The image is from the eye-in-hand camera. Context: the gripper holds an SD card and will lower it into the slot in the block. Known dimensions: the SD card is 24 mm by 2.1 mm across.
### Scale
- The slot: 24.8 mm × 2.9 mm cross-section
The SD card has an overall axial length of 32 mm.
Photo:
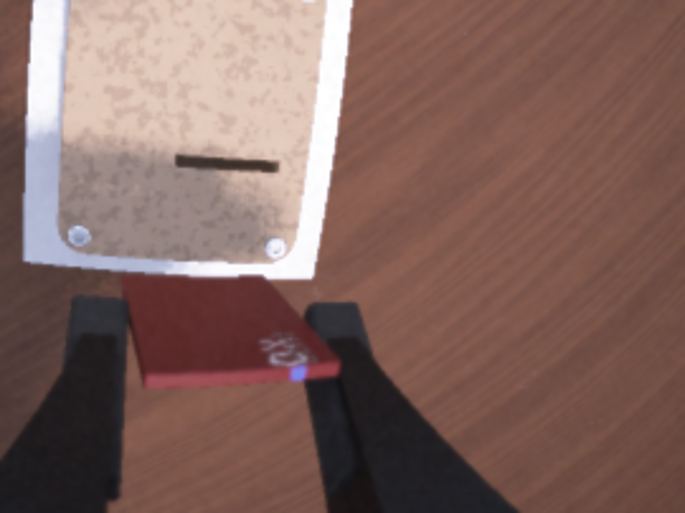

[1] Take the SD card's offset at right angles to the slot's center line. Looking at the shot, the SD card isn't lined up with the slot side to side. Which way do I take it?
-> Right

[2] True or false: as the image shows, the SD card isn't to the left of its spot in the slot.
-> False

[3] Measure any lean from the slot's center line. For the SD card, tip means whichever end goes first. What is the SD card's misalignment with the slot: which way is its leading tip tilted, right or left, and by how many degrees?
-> Left, 8 degrees

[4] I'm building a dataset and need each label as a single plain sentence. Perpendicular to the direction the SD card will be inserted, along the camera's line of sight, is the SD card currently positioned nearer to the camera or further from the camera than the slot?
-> It is positioned further from the camera.

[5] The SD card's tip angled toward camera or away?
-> away

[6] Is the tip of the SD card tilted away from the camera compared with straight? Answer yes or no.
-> yes

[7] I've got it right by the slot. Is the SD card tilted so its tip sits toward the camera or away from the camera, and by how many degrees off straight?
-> Tip away from the camera, 4°
